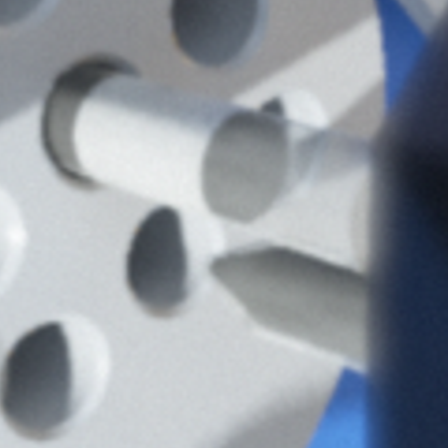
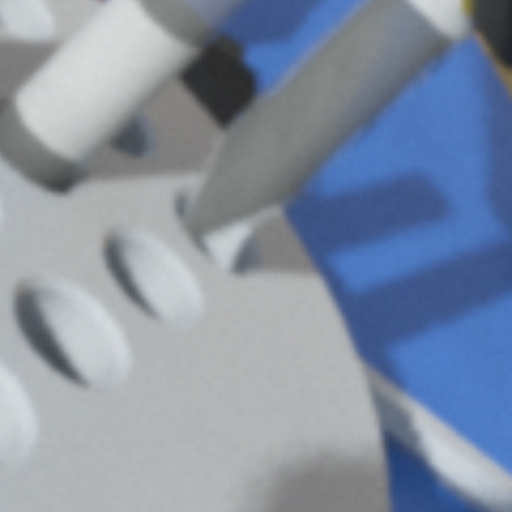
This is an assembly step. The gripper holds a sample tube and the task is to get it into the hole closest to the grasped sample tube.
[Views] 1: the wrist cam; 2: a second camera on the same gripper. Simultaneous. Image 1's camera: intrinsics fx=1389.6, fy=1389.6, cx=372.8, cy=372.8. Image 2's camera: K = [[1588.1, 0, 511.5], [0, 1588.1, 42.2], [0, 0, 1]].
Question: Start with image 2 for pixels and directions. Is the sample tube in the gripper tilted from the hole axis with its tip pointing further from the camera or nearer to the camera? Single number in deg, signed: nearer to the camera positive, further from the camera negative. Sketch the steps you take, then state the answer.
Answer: Tip at (188, 234)
30 mm back along its center line: (378, 53)
If it were straight, that would be at (374, 55)
The difference has a component of 4.0 px further from the camera
At about 2.8 px/mm, that's 4.0 / 2.8 = 1.4 mm
Its rear end leans asin(1.4 / 30) = 3° that way, so its tip points nearer to the camera
So: 3

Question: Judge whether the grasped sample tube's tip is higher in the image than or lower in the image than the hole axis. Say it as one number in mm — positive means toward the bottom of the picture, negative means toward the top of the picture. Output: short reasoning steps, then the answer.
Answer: Tip at (188, 234), hole at (153, 275)
Gap along the axis ≈ 6.3 mm
Pushed straight in, it lands at (150, 270)
Its miss has a component of 5.9 px toward the top of the picture
Scale that way ≈ 8.96 px/mm
Offset = 5.9 / 8.96 = 0.7 mm
So: -0.7
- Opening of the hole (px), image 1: (175, 258)
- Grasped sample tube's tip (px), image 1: (211, 265)
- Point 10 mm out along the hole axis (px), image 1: (234, 280)
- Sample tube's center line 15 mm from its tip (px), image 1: (311, 297)
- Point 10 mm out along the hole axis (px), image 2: (213, 218)
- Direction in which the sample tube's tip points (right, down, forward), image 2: [-0.72, 0.67, 0.19]
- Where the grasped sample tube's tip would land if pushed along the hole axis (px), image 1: (175, 251)
